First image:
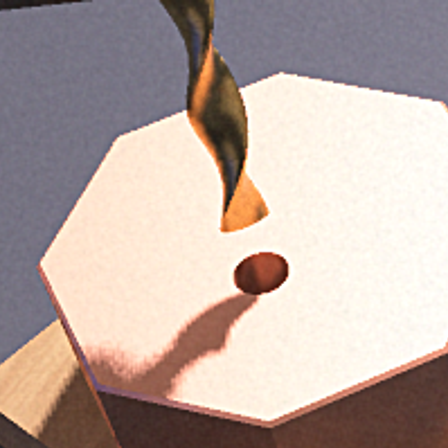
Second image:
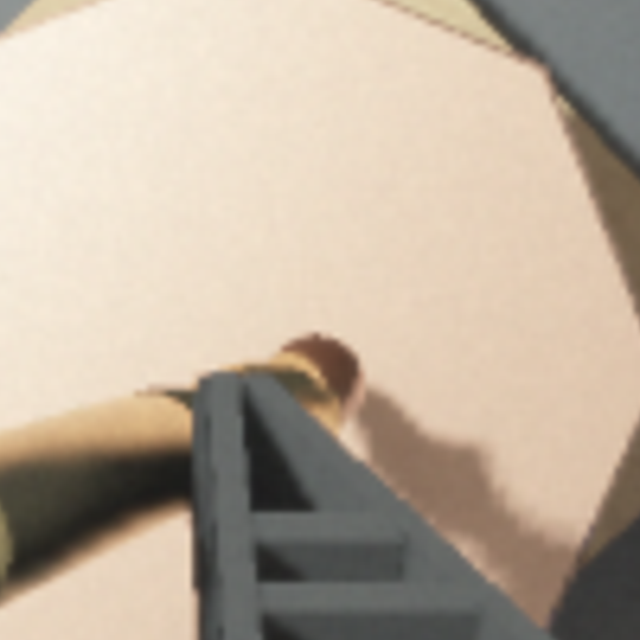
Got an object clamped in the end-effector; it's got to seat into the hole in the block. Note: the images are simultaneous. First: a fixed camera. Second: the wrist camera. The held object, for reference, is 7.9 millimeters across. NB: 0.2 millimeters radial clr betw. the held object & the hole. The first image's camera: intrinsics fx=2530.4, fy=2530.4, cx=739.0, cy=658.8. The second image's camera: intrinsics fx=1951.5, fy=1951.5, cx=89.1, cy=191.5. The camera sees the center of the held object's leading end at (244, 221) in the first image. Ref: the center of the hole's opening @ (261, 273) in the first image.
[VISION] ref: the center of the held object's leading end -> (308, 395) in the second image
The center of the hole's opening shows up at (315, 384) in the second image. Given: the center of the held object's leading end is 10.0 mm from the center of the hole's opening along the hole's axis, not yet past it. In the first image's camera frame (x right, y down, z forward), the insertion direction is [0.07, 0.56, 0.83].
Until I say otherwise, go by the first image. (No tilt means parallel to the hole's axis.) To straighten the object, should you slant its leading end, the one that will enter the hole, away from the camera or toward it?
away
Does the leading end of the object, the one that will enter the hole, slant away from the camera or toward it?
toward
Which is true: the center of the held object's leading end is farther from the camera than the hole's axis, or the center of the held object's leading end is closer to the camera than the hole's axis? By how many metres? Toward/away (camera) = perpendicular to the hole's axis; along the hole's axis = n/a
0.001 m farther
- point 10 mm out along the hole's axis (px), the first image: (245, 224)
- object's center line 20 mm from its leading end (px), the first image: (211, 93)
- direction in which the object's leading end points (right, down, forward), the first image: [0.10, 0.74, 0.66]
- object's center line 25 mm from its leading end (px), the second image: (215, 431)
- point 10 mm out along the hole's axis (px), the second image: (316, 395)
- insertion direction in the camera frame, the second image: [0.10, 0.01, 0.99]
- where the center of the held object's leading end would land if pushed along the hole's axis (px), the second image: (307, 384)
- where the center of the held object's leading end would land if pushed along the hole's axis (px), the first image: (261, 270)
